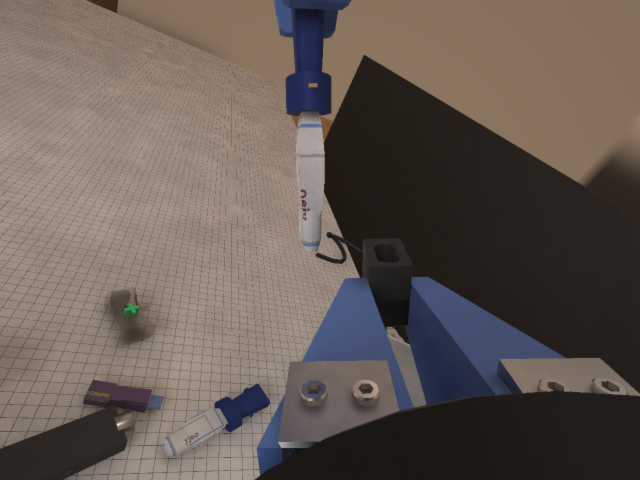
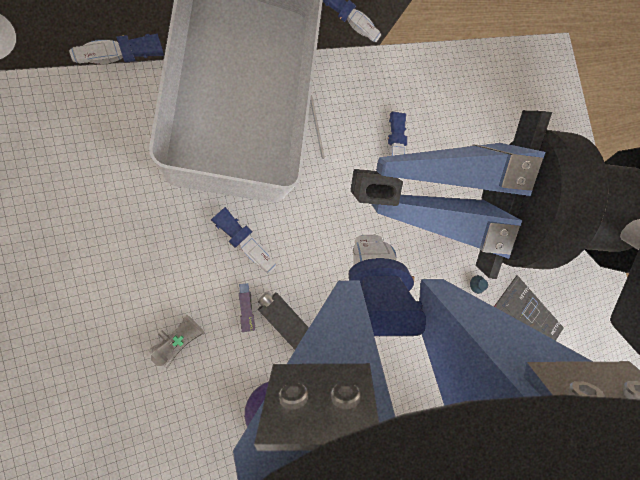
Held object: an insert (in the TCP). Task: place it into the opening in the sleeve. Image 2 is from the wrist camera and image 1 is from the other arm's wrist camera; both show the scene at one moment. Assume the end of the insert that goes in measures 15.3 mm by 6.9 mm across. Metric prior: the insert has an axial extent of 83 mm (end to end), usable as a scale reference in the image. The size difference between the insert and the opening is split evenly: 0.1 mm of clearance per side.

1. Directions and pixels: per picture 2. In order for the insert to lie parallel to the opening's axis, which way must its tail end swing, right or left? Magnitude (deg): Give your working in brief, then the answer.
Leading end at [368, 238]
50 mm back along its center line: [380, 279]
If it were straight, that would be at [396, 283]
The difference has a component of 16.1 px left
At about 2.37 px/mm, that's 16.1 / 2.37 = 6.8 mm
Its tail end leans asin(6.8 / 50) = 8° that way, so its leading end points right
=> 8 deg right
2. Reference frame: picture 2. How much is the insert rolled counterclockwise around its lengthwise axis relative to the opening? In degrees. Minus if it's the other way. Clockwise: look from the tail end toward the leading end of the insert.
8
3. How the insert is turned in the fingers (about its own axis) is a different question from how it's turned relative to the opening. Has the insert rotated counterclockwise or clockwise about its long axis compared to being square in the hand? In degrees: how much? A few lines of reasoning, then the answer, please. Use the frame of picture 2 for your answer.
Across its leading end, its midline runs from [358, 238] to [377, 238]
Square in the fingers, that would run from [358, 238] to [377, 238]
So it's rolled about 0°
=> 0 deg
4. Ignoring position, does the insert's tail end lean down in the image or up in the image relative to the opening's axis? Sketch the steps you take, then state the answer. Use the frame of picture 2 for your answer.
Leading end at [368, 238]
50 mm back along its center line: [380, 279]
If it were straight, that would be at [396, 283]
The difference has a component of 4.5 px up in the image
At about 2.15 px/mm, that's 4.5 / 2.15 = 2.1 mm
Its tail end leans asin(2.1 / 50) = 2° that way, so its leading end points down in the image
=> up
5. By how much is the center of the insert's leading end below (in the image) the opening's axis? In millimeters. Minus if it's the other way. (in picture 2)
25.7
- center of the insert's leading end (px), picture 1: [310, 247]
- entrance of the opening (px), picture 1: [385, 251]
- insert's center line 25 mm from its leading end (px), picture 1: [309, 175]
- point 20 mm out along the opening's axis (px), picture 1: [388, 195]
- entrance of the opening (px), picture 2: [380, 191]
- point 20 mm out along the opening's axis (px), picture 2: [392, 202]
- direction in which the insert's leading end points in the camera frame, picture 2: [0.03, -0.34, 0.94]
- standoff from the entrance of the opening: 0.9 mm
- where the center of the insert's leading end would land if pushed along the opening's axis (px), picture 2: [367, 238]
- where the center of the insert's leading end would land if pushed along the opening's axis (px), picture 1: [310, 249]
